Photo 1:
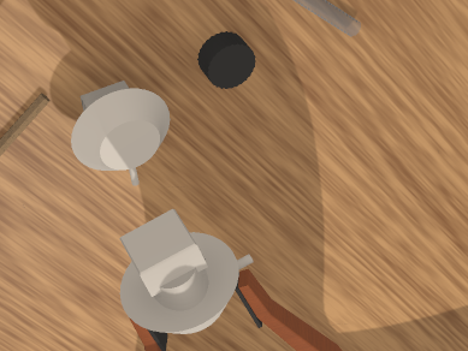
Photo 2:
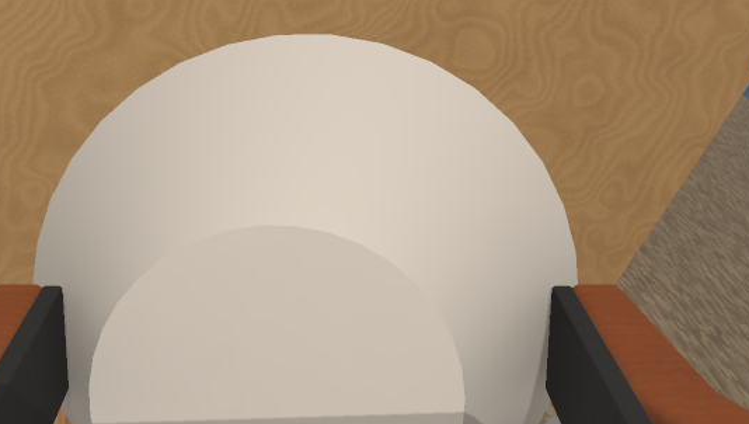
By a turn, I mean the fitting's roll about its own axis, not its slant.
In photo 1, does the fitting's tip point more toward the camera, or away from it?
Toward
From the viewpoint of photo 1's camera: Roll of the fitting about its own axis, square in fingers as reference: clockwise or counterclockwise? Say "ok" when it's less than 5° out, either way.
Counterclockwise
